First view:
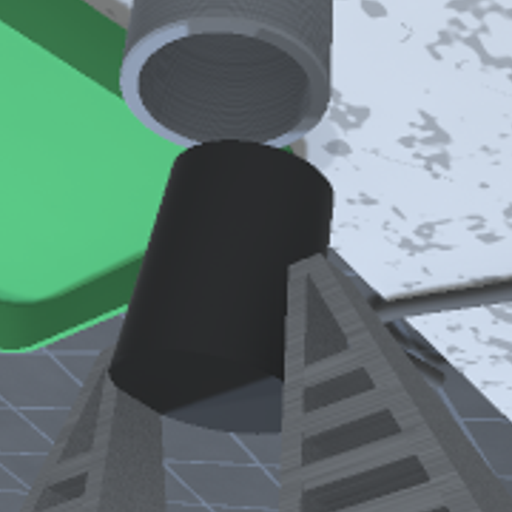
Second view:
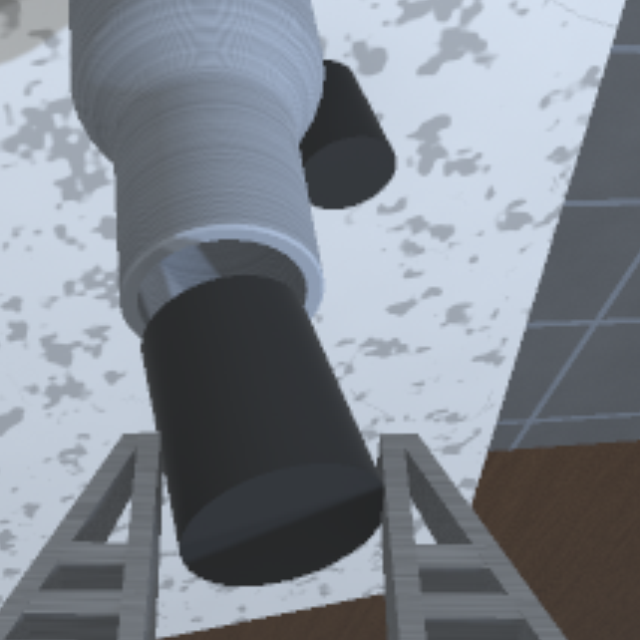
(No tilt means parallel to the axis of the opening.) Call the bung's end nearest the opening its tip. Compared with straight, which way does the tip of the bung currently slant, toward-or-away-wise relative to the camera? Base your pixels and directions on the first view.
Toward the camera
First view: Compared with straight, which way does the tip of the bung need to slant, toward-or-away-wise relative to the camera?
Away from the camera
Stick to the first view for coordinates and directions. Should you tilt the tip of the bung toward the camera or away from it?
away
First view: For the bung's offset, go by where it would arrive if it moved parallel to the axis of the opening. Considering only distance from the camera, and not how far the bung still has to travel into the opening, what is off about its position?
It is too far from the camera
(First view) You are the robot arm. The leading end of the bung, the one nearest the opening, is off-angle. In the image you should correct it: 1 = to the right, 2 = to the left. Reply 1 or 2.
2
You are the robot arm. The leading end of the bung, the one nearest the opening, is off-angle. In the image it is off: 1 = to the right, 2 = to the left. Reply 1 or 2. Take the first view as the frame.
1
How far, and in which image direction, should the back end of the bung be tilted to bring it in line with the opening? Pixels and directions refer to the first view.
6° to the right
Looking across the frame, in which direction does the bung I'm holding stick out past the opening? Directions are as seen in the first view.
To the right.
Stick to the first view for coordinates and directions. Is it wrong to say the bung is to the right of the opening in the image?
No
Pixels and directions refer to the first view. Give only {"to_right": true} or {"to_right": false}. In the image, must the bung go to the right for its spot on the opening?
{"to_right": false}
